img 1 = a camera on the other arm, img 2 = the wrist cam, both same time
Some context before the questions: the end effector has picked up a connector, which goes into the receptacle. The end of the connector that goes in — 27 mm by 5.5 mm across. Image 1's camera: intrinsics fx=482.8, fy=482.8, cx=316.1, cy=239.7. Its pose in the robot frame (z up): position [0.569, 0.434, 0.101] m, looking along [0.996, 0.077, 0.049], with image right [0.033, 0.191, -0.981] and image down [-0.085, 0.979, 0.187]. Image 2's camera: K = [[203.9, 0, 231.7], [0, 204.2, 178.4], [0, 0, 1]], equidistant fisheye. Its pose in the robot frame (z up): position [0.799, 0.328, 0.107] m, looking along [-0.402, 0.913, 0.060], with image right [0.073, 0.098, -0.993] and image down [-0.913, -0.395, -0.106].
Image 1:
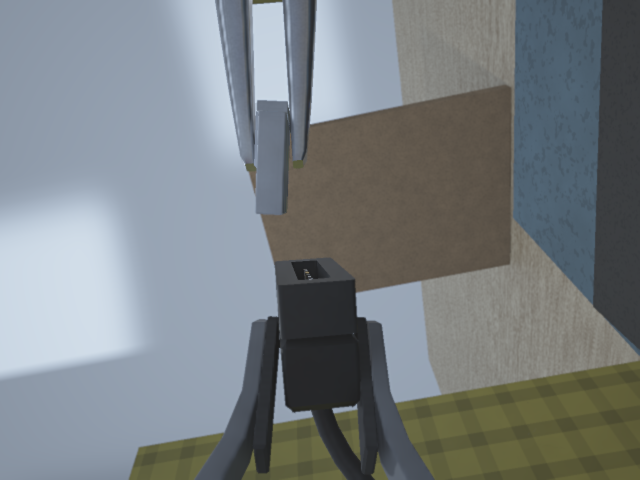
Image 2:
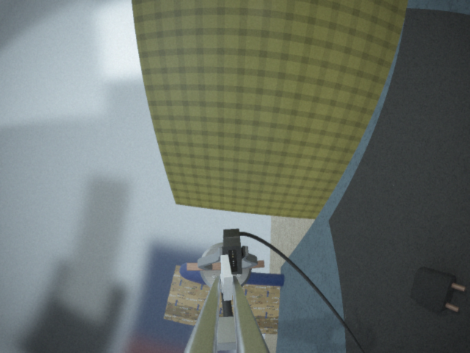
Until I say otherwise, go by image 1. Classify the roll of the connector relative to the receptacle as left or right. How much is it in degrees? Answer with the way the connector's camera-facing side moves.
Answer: 4° left
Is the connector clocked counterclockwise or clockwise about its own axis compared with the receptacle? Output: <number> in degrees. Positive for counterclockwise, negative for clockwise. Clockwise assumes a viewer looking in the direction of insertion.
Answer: -4
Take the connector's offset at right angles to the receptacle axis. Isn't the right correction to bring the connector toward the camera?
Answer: Yes
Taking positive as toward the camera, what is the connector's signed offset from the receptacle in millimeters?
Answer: -7 mm
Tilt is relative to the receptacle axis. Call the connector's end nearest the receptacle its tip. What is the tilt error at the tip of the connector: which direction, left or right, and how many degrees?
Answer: Left, 6°
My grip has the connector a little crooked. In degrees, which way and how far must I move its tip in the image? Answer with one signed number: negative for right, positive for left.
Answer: -6°
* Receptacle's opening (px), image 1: [308, 268]
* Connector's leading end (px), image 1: [272, 213]
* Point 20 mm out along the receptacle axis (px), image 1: [302, 175]
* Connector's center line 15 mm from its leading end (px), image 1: [275, 146]
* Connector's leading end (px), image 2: [224, 267]
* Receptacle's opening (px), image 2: [233, 261]
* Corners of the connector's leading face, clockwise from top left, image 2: [220, 255], [228, 254], [228, 277], [221, 278]
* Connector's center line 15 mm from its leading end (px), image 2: [226, 281]
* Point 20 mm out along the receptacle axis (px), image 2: [234, 280]
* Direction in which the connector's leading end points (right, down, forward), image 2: [-0.14, -0.39, 0.91]
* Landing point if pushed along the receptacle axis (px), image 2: [224, 255]
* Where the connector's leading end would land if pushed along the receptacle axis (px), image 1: [276, 266]
